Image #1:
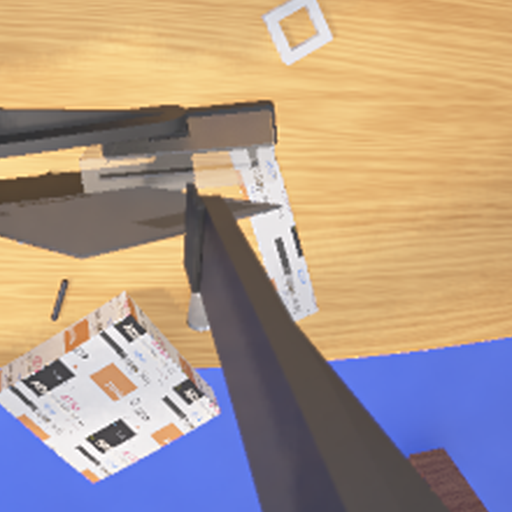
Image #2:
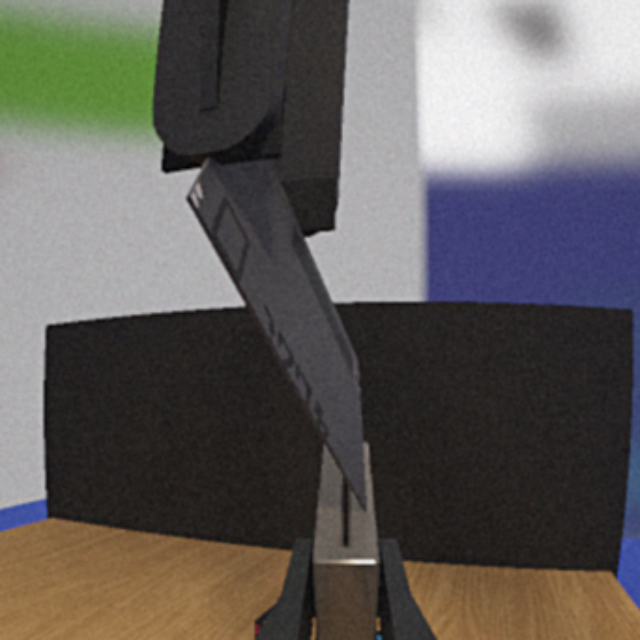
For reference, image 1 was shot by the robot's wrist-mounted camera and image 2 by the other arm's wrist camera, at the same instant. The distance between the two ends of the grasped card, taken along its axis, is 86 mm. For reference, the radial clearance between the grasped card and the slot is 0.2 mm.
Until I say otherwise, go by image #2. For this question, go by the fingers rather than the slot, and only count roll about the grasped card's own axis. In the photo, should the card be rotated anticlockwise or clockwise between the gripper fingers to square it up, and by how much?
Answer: It should be rotated 4° anticlockwise between the fingers.
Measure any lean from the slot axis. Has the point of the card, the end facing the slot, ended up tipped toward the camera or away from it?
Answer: Away from it
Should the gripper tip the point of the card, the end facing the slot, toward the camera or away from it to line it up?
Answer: Toward the camera
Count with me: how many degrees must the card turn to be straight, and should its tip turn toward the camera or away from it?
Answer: 30 degrees, toward the camera.
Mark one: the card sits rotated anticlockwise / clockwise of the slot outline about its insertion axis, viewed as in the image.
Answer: clockwise
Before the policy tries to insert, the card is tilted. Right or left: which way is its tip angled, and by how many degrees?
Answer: Right, 18 degrees
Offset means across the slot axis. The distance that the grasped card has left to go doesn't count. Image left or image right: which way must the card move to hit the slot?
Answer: Image left
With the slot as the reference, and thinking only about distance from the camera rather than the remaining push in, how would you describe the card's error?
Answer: Further from the camera than the target
